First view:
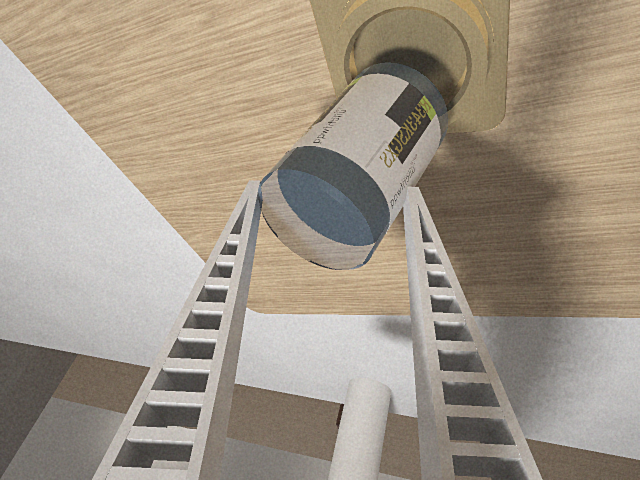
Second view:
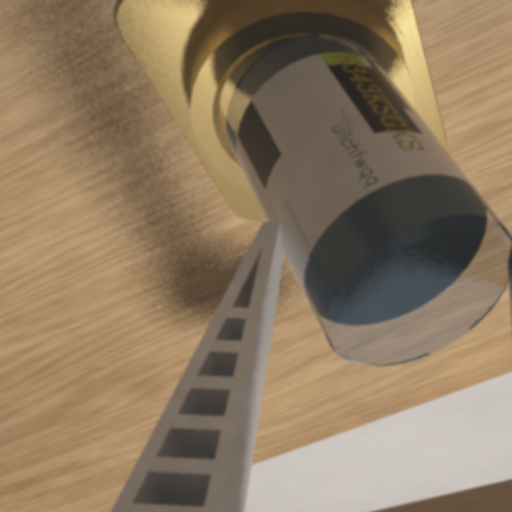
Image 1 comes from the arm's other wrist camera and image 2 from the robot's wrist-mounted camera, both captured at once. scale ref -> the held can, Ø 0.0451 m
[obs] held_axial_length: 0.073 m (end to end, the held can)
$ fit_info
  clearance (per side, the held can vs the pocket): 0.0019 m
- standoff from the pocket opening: 12.1 mm
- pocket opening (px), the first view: (405, 71)

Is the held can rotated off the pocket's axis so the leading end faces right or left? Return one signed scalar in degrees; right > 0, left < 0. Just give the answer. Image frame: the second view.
-15

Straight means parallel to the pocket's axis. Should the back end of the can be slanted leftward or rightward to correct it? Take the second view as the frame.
It should be slanted leftward.

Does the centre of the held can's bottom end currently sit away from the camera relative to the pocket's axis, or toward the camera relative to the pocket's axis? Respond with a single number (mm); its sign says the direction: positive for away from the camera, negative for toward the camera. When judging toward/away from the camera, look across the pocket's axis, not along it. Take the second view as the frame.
-11.5

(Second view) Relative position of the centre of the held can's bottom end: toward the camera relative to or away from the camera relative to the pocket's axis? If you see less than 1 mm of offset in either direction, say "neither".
toward
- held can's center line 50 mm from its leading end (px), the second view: (382, 231)
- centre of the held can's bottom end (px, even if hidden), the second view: (306, 109)
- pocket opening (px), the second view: (305, 117)
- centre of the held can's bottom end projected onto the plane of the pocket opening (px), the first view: (401, 95)
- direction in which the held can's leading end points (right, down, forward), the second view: [-0.41, -0.73, 0.55]
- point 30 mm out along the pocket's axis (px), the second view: (316, 186)
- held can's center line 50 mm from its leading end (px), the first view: (342, 185)

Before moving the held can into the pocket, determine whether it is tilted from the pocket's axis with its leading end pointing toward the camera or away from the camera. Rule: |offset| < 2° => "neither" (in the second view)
neither
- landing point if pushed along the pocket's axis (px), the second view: (301, 83)
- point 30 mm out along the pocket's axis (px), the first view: (394, 114)
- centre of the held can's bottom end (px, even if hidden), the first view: (397, 111)
